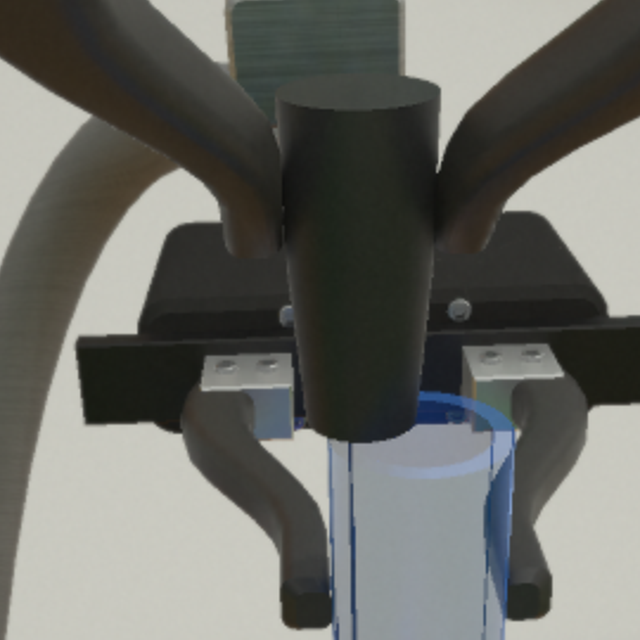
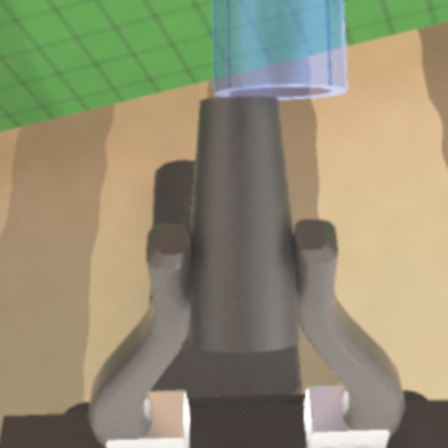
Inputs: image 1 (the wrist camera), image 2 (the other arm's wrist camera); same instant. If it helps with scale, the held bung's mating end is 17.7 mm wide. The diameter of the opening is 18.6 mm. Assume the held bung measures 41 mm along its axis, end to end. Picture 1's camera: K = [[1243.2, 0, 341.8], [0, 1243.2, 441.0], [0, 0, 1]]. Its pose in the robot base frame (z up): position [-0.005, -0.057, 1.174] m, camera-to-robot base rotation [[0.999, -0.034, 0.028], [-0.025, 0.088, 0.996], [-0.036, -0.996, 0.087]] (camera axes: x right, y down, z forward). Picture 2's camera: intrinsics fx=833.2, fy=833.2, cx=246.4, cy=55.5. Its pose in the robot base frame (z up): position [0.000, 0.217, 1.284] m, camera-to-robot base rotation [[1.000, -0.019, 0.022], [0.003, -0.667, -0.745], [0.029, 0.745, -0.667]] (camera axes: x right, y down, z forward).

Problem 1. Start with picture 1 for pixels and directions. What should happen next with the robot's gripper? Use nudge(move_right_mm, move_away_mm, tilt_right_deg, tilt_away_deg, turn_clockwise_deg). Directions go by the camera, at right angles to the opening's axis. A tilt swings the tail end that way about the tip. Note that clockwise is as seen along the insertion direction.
nudge(7.6, -1.4, 0, 0, 0)
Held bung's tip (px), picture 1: (361, 417)
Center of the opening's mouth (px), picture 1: (421, 432)
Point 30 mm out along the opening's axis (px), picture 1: (424, 203)
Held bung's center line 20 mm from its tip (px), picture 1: (359, 269)
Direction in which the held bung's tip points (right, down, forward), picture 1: [0.02, 0.88, 0.47]
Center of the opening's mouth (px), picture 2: (280, 92)
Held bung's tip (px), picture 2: (239, 100)
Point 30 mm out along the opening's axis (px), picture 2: (285, 262)
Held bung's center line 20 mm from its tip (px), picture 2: (241, 214)
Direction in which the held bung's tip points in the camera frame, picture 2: [-0.02, -0.99, 0.15]
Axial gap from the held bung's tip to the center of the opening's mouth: 1.4 mm
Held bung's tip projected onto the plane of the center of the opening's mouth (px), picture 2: (239, 92)
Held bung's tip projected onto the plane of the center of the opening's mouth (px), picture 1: (361, 427)
